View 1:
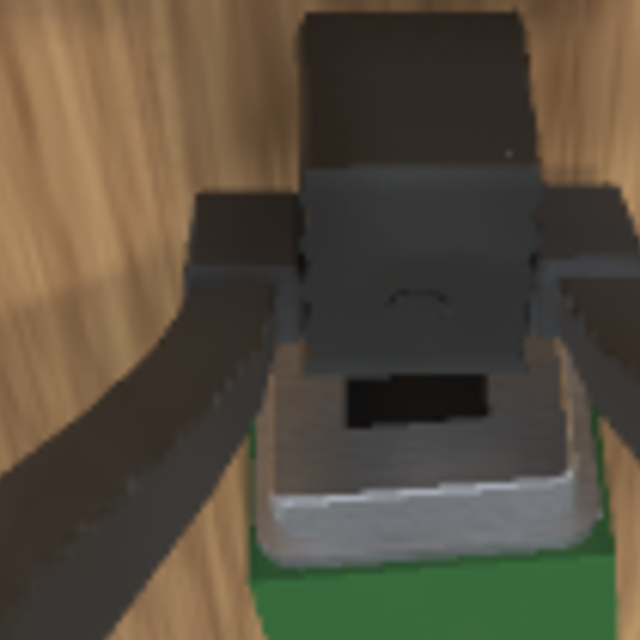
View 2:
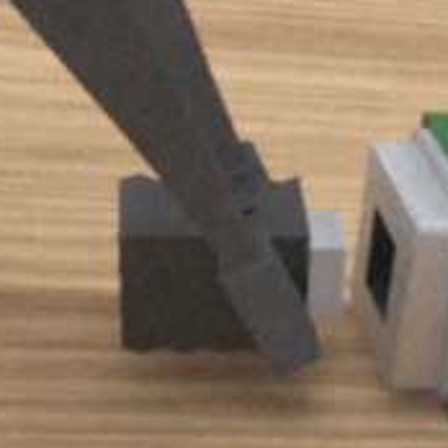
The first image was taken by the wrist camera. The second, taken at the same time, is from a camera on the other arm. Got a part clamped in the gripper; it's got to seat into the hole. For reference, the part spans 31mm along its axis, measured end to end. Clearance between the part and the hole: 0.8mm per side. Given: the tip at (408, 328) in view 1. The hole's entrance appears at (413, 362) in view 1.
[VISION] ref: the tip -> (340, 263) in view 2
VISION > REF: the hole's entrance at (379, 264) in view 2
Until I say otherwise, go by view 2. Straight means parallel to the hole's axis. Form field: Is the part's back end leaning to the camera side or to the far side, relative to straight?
The back end leans 7° to the far side.
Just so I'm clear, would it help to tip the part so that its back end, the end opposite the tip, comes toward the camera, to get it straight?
Yes
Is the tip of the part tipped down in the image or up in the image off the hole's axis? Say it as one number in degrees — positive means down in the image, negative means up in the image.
0
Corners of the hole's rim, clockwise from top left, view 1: (344, 312), (477, 301), (486, 415), (347, 426)
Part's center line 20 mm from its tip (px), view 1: (414, 177)
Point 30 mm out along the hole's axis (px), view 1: (381, 155)
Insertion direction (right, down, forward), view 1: [0.10, 0.64, 0.76]
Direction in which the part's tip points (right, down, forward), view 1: [-0.01, 0.69, 0.73]
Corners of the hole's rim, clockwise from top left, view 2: (375, 205), (396, 246), (384, 324), (364, 281)
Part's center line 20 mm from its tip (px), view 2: (197, 263)
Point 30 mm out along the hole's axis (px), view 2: (168, 264)
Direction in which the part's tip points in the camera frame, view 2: [0.99, -0.02, 0.16]
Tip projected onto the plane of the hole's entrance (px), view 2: (379, 264)
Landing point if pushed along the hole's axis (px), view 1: (414, 363)
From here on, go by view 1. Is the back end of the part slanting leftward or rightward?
It slants rightward.
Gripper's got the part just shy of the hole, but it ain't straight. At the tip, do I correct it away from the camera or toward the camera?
Away
